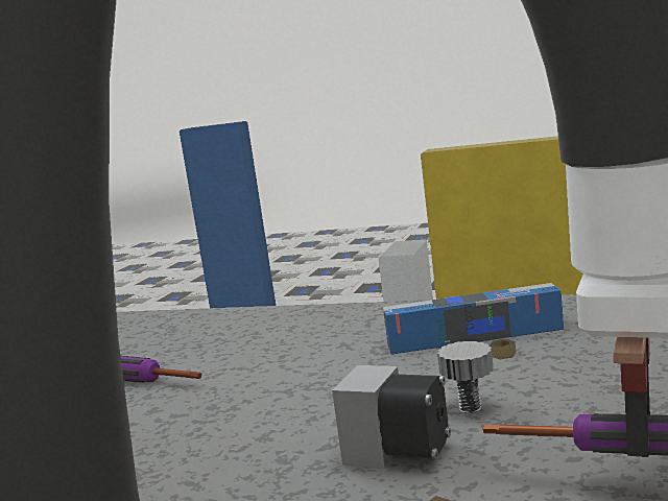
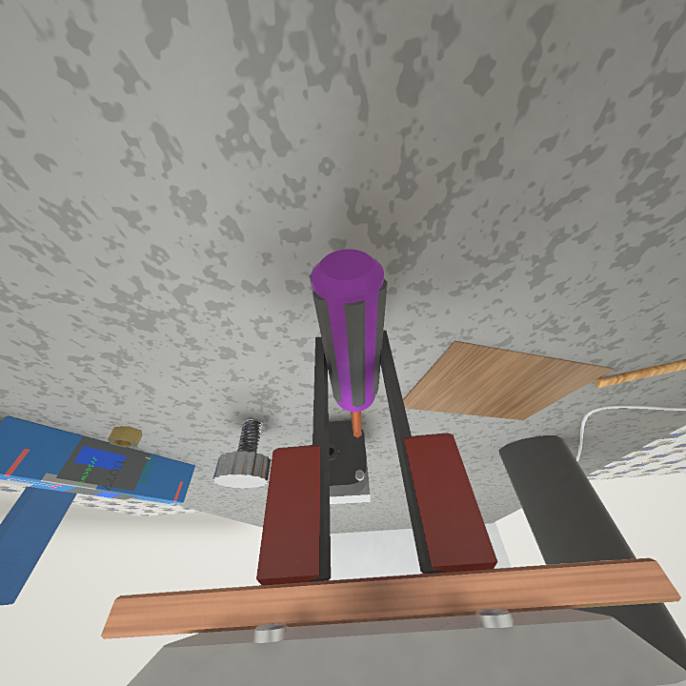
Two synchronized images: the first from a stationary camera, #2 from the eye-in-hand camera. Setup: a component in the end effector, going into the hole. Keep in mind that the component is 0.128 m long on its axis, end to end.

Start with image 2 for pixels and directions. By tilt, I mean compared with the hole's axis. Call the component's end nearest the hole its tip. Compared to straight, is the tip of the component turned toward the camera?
No
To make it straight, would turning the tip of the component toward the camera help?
Yes
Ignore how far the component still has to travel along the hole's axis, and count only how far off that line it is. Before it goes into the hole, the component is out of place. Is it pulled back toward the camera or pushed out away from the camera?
Pulled back
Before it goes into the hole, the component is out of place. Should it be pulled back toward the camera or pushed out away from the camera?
Pushed out
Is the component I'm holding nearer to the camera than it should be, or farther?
It's nearer than it should be.
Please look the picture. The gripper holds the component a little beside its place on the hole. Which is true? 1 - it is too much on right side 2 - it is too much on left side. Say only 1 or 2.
1
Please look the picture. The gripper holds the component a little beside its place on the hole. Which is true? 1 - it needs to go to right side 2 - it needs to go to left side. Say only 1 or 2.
2
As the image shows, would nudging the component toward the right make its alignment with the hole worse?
Yes
